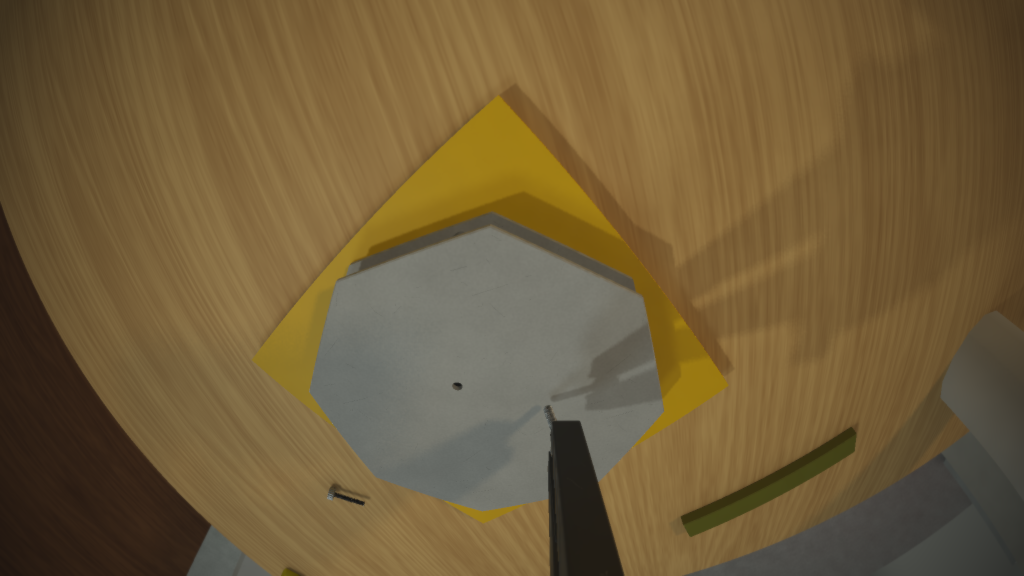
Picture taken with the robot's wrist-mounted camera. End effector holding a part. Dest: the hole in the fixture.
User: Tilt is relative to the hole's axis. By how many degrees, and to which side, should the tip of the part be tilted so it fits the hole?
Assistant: 11° to the right
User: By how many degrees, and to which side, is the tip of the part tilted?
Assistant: 11° to the left
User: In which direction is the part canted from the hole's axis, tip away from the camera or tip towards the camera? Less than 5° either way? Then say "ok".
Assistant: ok
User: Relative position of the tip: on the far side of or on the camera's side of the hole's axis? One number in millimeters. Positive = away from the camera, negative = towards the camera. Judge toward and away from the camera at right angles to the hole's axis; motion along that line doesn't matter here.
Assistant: 5.1
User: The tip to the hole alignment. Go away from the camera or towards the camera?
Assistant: Towards
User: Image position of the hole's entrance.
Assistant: (457, 386)
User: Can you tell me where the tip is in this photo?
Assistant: (547, 408)
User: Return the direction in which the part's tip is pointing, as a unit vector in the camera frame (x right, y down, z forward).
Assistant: [-0.18, -0.47, 0.86]
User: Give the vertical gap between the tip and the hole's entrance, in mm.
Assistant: 3.2 mm
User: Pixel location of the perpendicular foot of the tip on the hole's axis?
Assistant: (456, 393)
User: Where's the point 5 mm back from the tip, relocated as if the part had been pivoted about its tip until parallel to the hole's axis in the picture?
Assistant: (548, 419)
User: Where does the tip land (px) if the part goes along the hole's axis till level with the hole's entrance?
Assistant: (546, 401)
